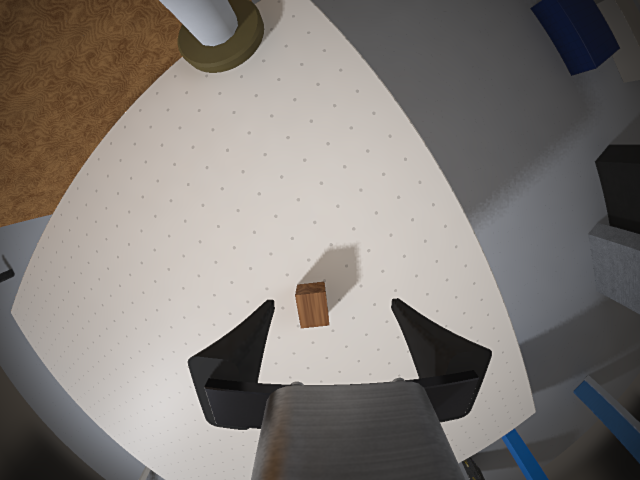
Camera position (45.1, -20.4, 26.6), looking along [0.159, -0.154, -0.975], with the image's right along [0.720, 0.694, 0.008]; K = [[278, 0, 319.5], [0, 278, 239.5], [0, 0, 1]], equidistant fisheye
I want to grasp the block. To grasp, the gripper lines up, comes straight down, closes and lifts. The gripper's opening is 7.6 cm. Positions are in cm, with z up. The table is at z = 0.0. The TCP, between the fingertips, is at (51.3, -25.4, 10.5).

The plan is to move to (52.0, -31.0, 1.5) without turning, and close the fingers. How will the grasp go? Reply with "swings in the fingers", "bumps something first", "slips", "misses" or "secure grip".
secure grip

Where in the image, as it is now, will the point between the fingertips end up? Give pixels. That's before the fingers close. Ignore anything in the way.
(295, 305)
